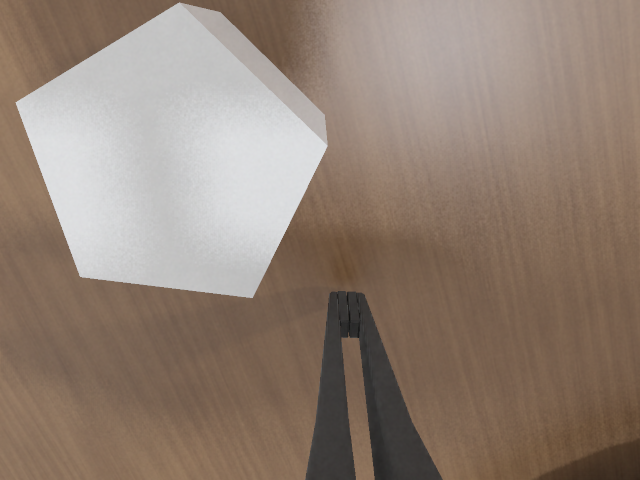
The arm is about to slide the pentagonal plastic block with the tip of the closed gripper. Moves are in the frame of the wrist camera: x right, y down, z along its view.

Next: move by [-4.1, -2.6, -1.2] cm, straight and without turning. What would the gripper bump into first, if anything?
The pentagonal plastic block

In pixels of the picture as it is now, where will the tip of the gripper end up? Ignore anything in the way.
[180, 195]

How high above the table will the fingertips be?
0.8 cm
